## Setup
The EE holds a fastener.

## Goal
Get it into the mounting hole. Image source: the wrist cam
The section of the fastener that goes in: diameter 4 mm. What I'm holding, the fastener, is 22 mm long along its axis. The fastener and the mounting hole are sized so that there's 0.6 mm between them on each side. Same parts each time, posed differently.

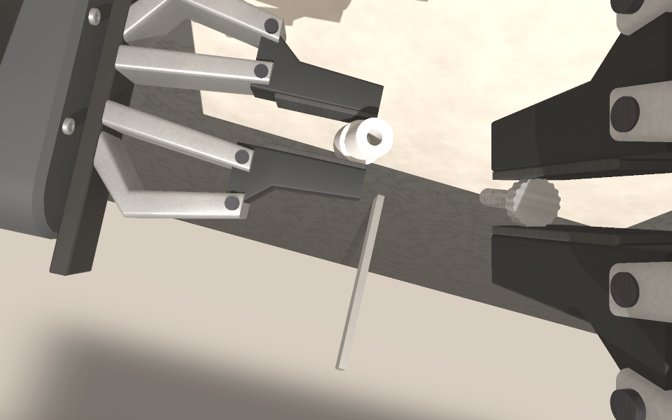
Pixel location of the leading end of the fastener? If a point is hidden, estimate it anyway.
x=487, y=196
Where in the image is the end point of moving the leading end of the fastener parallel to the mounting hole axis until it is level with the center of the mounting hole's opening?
x=406, y=199

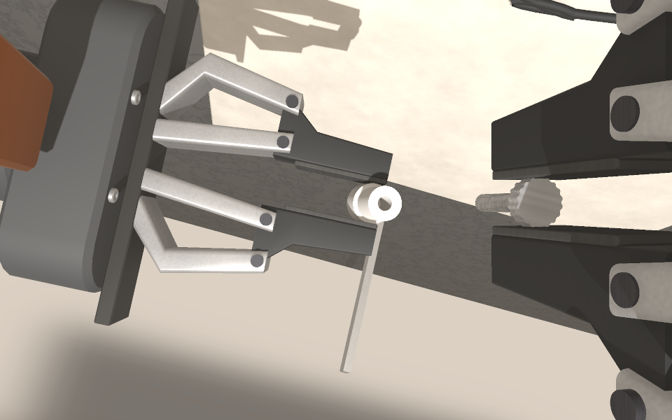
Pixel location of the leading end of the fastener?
x=482, y=202
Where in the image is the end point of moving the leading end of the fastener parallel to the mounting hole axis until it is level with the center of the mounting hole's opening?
x=385, y=203

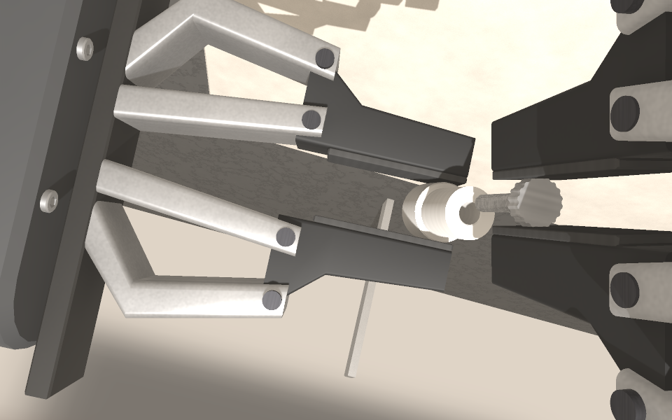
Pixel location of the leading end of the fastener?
x=482, y=203
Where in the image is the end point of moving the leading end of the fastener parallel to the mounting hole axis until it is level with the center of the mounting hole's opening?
x=482, y=203

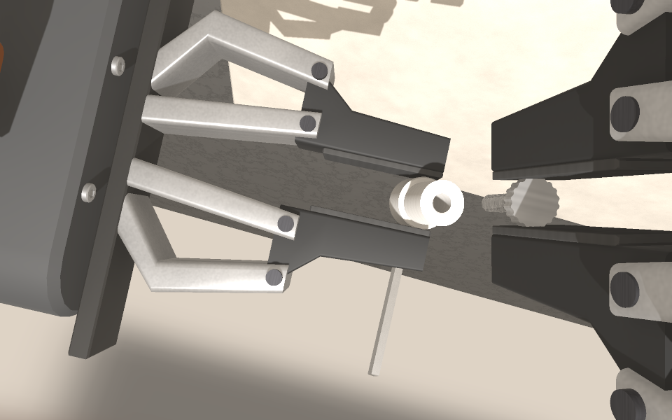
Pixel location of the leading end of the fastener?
x=489, y=203
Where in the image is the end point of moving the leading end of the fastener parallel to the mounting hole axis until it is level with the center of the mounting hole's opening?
x=453, y=203

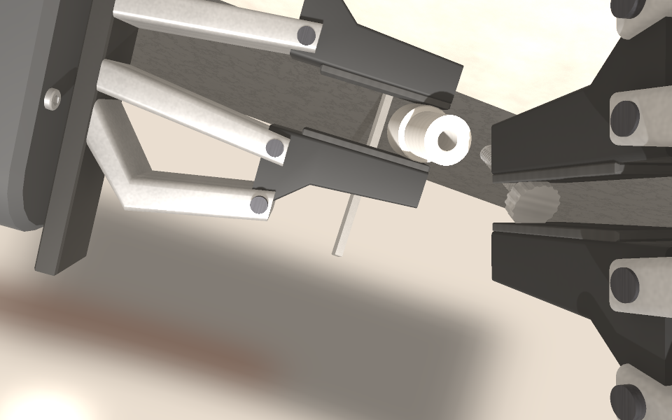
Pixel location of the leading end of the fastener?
x=488, y=152
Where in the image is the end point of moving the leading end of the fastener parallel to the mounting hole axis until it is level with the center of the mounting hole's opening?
x=463, y=145

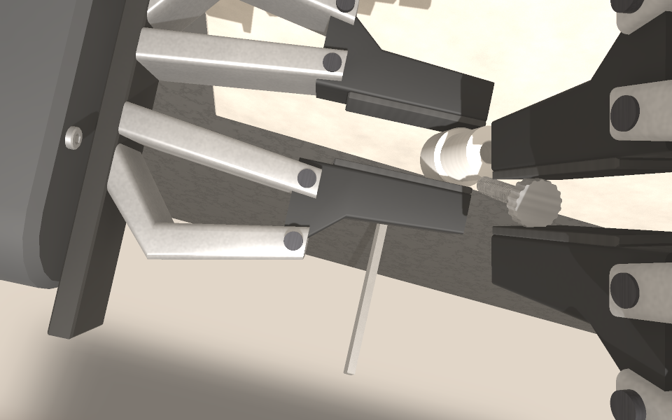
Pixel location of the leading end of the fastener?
x=484, y=184
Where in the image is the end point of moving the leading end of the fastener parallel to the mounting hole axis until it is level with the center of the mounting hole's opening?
x=483, y=184

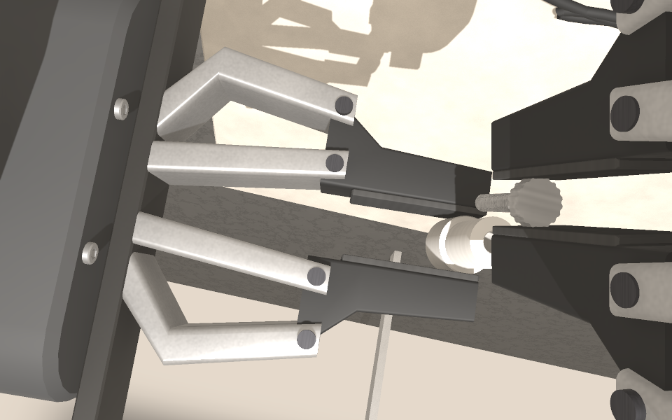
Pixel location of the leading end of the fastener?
x=482, y=202
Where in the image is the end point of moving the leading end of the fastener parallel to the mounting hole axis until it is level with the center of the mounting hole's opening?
x=474, y=204

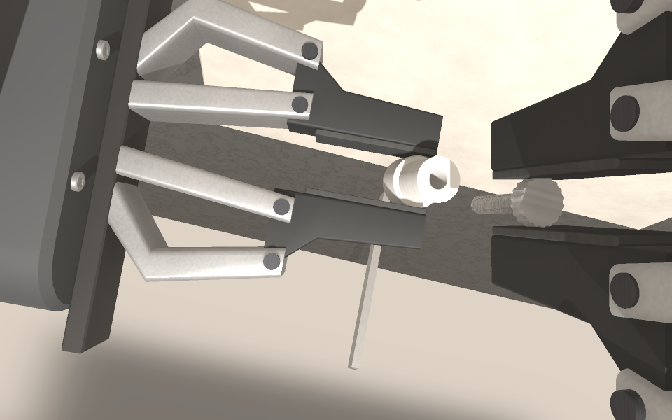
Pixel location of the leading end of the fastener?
x=478, y=204
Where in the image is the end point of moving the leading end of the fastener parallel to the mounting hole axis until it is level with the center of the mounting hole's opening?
x=439, y=204
